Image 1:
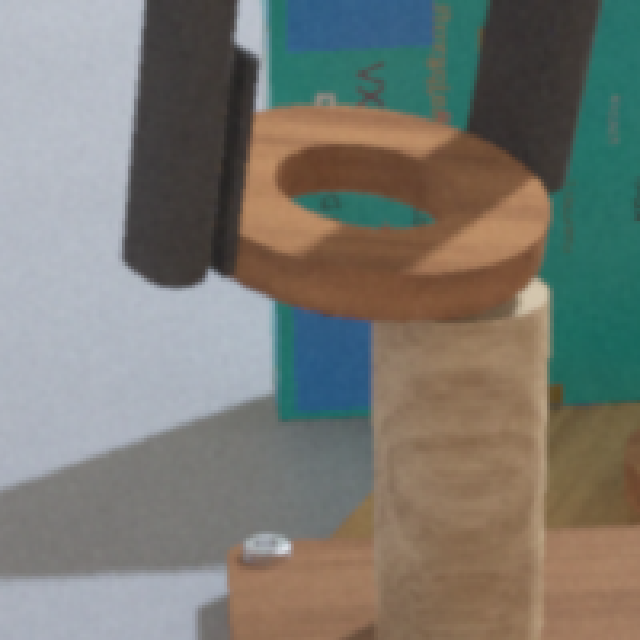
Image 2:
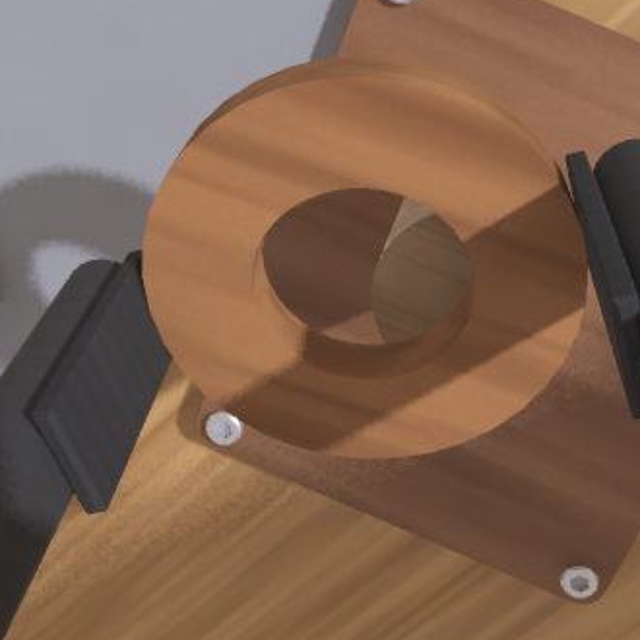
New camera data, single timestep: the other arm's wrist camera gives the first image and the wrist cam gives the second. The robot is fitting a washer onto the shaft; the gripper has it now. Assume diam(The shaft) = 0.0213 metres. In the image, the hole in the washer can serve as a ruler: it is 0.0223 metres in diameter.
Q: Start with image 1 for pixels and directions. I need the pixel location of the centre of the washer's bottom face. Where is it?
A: (359, 233)
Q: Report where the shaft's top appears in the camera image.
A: (460, 294)
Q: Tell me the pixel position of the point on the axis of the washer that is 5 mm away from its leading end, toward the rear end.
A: (365, 195)
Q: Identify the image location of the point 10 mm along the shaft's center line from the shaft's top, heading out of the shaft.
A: (461, 212)
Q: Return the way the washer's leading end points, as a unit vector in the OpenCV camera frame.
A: [-0.10, 0.76, 0.64]
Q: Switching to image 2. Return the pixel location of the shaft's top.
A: (463, 300)
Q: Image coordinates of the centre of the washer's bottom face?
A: (367, 257)
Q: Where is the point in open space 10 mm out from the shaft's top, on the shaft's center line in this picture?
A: (460, 334)
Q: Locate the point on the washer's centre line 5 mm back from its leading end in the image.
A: (363, 282)
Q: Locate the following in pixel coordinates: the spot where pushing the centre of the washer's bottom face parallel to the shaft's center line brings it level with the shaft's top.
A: (376, 237)
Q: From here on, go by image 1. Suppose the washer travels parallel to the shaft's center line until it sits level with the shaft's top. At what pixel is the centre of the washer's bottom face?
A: (360, 291)
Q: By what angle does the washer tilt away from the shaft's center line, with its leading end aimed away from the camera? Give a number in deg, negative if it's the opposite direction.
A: 9
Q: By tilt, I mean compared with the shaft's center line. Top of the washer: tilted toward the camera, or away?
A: Toward
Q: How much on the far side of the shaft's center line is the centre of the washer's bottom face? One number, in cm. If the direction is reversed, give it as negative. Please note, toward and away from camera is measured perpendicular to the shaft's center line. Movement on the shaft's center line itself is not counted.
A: 0.2
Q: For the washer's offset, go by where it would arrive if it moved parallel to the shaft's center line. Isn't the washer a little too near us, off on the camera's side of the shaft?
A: No
